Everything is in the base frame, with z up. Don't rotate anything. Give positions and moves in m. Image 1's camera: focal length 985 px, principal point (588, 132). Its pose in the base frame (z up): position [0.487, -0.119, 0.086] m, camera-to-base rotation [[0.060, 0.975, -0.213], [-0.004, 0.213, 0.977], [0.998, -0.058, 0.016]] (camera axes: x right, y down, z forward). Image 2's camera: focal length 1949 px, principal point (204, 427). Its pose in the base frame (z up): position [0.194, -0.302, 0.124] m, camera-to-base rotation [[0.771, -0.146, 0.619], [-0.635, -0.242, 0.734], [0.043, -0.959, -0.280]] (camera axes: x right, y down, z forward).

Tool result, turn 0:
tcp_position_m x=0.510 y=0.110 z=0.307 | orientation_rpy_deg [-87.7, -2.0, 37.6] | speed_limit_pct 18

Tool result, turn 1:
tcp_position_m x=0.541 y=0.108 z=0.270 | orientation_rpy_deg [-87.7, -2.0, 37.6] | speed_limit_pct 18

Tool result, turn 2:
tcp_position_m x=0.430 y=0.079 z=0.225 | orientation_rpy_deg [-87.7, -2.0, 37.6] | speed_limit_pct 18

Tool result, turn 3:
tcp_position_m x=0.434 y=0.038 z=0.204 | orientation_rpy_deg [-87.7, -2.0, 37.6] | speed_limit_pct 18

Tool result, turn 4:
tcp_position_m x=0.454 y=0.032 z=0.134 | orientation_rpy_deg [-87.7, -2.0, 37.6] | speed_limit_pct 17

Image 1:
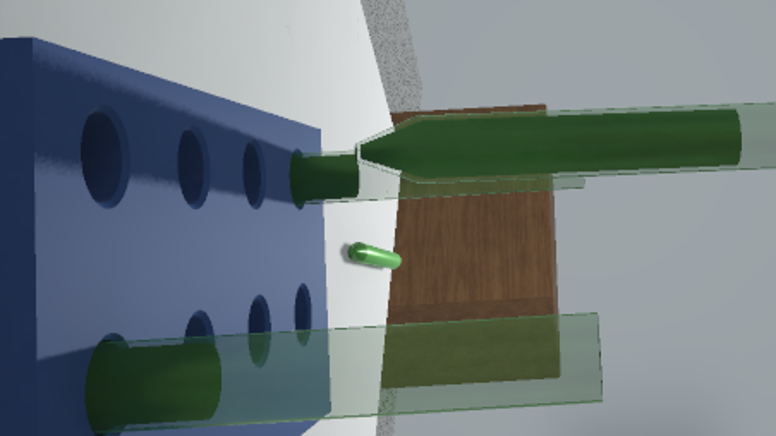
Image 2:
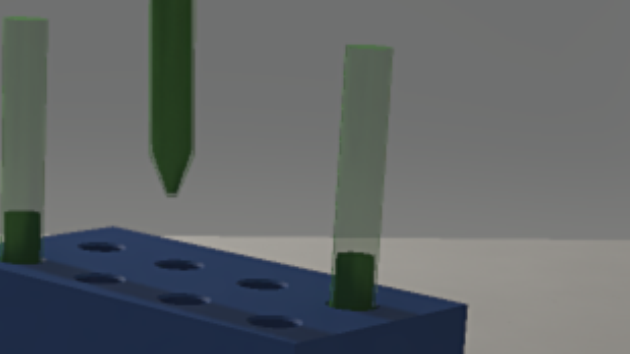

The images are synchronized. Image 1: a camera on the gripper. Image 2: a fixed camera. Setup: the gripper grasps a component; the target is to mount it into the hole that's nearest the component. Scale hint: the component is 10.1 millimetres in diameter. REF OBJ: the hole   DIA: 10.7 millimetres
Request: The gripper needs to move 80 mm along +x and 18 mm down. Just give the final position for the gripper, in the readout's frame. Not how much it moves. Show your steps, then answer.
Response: Now at x=0.454 y=0.032 z=0.134
Move by x=0.080 y=0.000 z=-0.018
x: 0.454 + 0.080 = 0.534
y: 0.032 + 0.000 = 0.032
z: 0.134 - 0.018 = 0.116
So: x=0.534 y=0.032 z=0.116

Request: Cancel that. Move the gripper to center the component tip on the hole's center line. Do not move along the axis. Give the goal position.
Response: x=0.456 y=0.029 z=0.134

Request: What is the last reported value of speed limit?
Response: 17%

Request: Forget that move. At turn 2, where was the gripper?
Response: x=0.430 y=0.079 z=0.225
